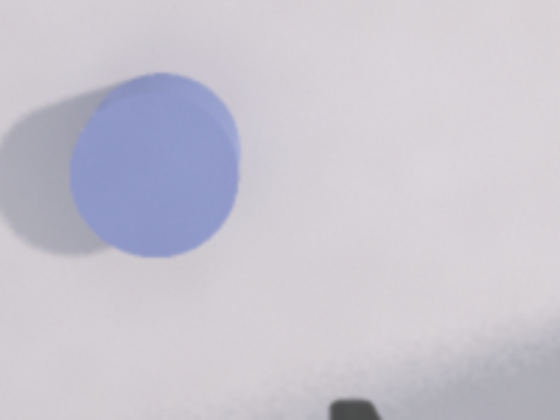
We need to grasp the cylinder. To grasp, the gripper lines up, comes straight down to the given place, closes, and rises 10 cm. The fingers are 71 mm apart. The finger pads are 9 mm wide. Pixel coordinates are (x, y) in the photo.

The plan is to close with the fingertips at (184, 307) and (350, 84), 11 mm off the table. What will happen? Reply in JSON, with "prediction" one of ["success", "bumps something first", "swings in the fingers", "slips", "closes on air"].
{"prediction": "closes on air"}
